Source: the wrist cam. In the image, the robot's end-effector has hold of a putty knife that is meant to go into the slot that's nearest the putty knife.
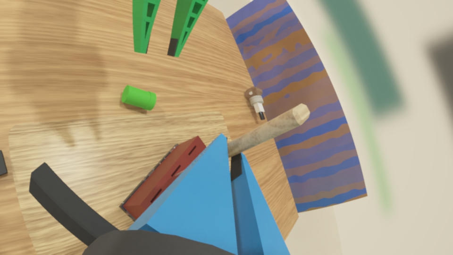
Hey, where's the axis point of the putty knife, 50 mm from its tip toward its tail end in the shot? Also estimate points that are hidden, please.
(203, 161)
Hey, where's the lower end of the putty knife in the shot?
(179, 173)
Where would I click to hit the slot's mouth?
(176, 170)
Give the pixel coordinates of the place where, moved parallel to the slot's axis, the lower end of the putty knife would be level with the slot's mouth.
(174, 174)
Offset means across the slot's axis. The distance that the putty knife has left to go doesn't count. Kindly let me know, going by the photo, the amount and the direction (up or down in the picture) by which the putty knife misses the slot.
Down, 4 mm
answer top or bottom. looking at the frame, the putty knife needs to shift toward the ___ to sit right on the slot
top
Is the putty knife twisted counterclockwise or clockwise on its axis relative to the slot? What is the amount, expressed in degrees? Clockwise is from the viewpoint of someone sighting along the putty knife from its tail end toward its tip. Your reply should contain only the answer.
Clockwise, 17 degrees
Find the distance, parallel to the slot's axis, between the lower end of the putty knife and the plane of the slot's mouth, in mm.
8 mm
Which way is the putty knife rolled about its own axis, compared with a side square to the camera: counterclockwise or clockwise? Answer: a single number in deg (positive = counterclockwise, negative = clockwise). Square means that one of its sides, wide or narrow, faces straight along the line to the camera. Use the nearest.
5
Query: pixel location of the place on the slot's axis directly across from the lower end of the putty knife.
(180, 169)
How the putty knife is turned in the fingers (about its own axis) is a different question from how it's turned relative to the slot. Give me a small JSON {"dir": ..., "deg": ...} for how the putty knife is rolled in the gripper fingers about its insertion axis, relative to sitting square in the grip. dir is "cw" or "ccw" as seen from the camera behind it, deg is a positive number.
{"dir": "cw", "deg": 24}
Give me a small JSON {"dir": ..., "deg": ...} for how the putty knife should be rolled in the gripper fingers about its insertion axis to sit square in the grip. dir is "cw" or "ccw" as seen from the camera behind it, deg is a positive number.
{"dir": "ccw", "deg": 24}
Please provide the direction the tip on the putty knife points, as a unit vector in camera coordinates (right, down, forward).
[-0.62, 0.38, 0.68]
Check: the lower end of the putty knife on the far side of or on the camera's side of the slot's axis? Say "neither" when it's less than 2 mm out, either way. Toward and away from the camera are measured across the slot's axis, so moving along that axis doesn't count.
Camera's side
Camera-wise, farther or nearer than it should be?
Nearer
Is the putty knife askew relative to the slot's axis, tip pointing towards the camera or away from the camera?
Away
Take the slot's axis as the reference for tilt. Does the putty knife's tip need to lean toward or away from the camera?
It needs to lean toward the camera.
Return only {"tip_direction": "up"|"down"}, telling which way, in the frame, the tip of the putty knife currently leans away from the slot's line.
{"tip_direction": "down"}
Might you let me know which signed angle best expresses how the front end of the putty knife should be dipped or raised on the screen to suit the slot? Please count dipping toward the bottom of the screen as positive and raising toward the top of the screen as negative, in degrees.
-4°
